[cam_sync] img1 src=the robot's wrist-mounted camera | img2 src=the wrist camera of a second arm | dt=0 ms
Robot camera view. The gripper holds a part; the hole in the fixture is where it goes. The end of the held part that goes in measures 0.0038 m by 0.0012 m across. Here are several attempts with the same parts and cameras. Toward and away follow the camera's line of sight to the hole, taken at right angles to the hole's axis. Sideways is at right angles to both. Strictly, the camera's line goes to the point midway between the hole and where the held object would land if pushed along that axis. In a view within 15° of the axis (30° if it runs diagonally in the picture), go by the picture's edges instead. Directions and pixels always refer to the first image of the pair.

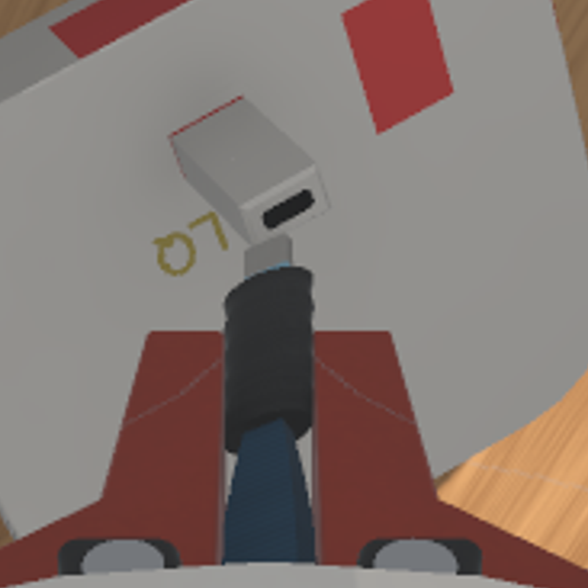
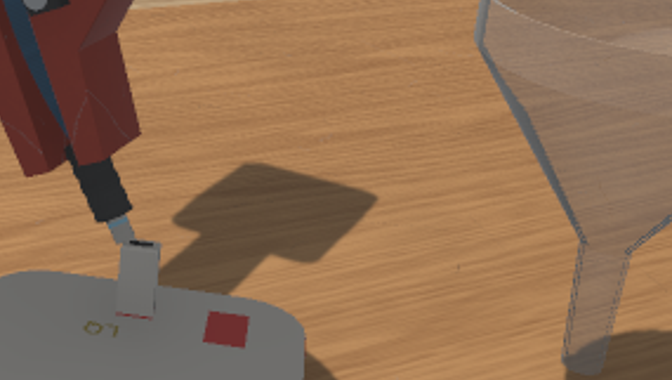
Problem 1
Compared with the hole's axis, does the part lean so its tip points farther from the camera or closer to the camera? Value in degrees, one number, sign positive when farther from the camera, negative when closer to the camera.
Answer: 8.7

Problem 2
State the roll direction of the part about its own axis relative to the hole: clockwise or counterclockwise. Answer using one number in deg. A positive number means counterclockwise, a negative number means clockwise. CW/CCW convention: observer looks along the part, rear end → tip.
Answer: 13.0

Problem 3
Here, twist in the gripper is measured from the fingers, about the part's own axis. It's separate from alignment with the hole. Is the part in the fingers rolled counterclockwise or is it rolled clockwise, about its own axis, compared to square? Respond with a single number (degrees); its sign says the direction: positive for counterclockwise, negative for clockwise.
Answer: 28.8

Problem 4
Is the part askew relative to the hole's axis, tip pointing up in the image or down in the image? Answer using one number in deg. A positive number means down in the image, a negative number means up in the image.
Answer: -25.9

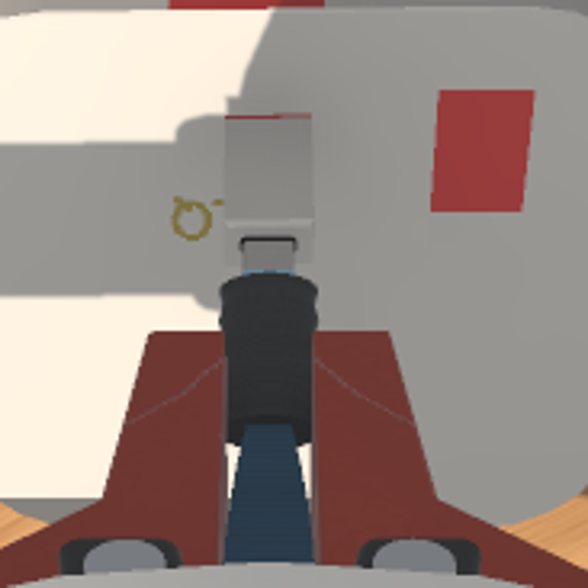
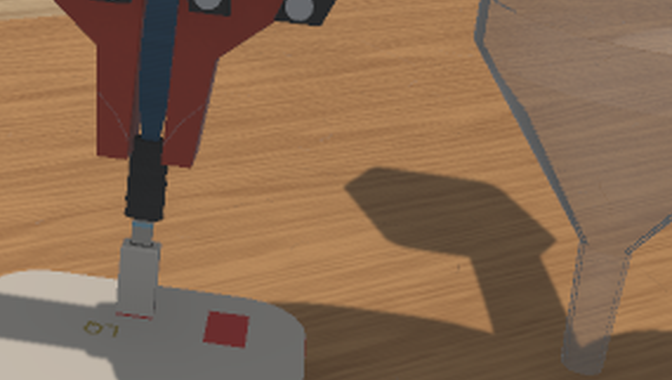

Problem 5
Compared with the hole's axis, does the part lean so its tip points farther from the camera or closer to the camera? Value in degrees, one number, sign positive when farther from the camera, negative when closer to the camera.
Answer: 0.0

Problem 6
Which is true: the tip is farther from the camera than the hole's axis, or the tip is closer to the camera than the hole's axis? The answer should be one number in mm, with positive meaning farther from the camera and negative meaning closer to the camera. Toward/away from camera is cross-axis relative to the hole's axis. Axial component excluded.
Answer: 0.0

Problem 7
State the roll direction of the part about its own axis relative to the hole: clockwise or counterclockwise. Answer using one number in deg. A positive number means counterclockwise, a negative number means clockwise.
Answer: 0.0

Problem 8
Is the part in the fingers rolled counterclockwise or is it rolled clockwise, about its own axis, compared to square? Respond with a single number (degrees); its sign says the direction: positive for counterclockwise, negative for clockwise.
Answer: 0.0

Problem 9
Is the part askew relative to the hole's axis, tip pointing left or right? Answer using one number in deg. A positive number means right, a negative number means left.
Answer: 0.0

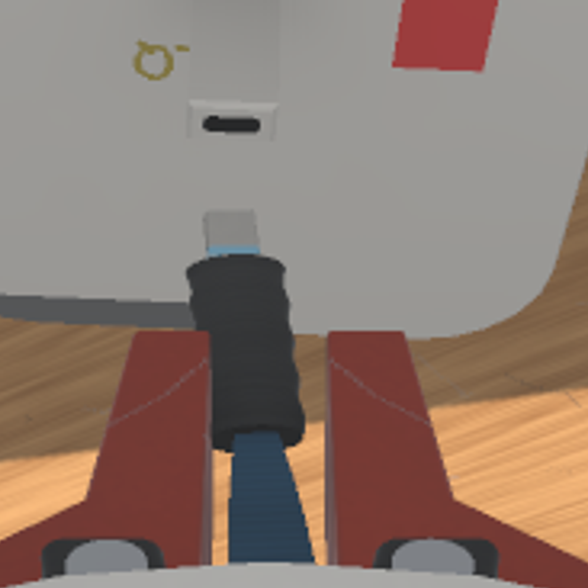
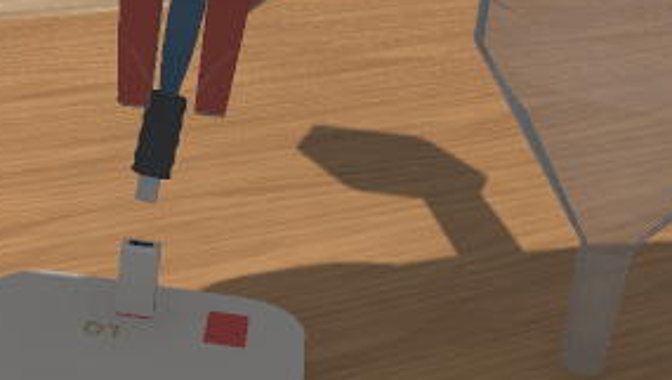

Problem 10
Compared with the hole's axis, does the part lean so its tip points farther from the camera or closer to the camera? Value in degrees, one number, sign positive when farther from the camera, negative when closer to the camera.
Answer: 2.2

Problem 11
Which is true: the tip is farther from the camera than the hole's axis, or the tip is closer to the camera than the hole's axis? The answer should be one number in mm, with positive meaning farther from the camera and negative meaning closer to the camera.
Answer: 0.2

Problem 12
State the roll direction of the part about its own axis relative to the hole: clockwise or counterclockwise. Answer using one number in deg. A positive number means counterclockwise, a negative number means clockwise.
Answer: -1.1

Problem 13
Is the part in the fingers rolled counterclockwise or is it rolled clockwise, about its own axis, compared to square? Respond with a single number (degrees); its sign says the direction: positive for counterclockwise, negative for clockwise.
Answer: -4.6

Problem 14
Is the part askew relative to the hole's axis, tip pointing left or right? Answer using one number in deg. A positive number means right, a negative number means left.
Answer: -6.5

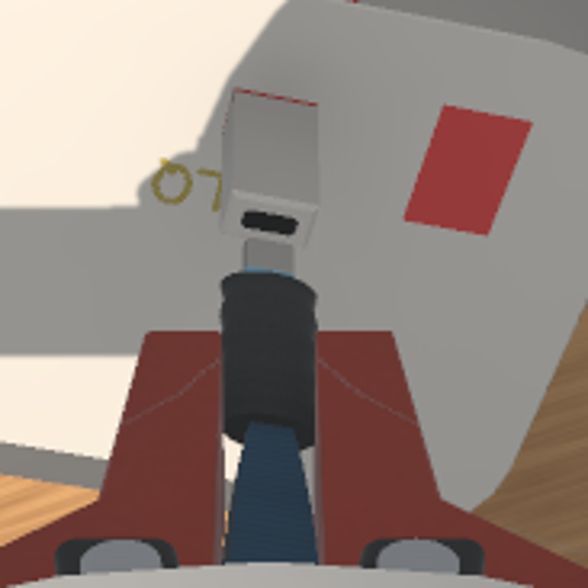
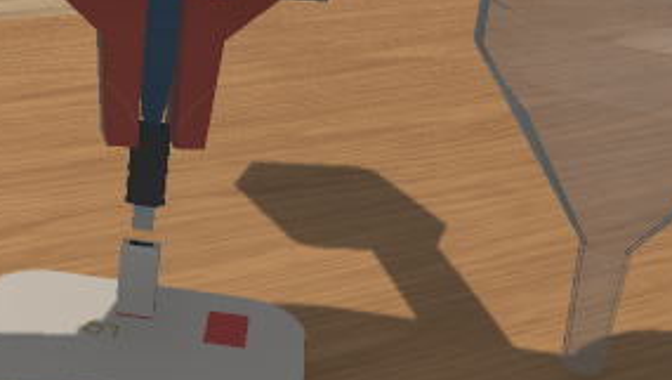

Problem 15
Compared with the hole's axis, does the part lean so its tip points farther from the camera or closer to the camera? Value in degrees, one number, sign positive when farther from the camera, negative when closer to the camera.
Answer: -0.1

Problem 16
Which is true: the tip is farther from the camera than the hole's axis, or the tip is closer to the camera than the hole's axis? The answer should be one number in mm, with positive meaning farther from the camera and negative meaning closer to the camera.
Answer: 0.0

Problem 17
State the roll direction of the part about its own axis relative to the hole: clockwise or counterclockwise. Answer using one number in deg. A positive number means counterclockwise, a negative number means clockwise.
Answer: 0.0

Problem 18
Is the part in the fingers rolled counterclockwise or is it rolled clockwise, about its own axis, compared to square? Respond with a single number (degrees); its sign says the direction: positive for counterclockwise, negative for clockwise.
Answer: -13.4

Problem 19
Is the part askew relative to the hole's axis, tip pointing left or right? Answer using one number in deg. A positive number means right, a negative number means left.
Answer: -0.1
